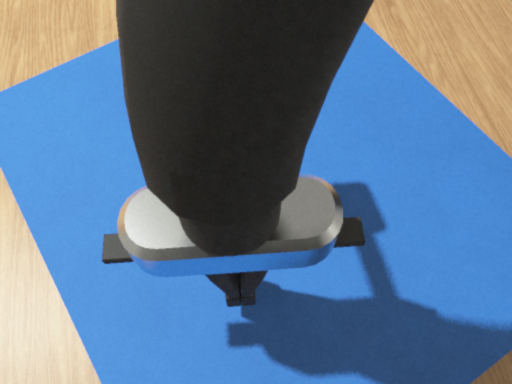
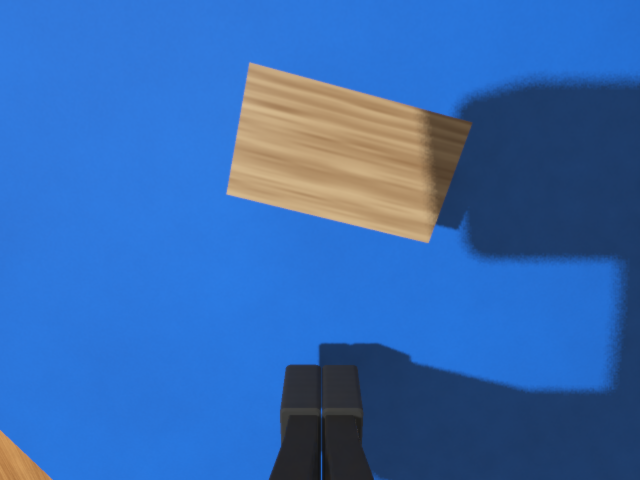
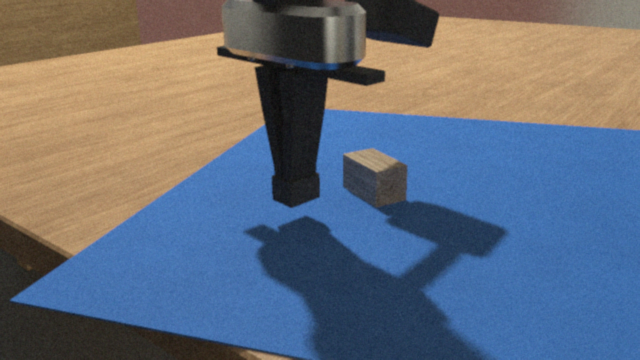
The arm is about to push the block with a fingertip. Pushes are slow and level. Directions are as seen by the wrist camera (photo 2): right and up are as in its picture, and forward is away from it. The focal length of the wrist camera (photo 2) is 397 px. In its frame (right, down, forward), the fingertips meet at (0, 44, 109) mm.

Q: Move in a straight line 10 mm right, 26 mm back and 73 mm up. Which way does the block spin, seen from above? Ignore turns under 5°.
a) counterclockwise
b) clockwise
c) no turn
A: a

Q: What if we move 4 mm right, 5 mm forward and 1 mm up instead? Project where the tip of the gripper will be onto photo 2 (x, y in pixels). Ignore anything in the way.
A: (336, 390)

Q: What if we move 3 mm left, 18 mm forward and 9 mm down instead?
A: (312, 406)

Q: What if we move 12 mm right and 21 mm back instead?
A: (377, 438)
